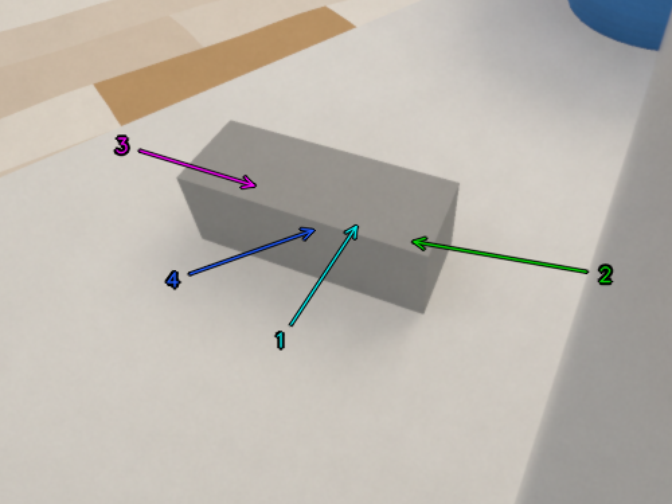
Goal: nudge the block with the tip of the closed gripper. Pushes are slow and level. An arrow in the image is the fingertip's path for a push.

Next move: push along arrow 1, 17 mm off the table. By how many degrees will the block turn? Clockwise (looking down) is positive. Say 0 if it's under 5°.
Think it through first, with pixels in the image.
The push goes from (291, 324) to (356, 226).
In the image, it goes mostly up.
The center of mass is at (322, 212). Projected to the push's height, it's at (321, 208).
The push's line passes right of the center of mass.
Pushing up, right of the center of mass, turns it counterclockwise.
Answer: -24
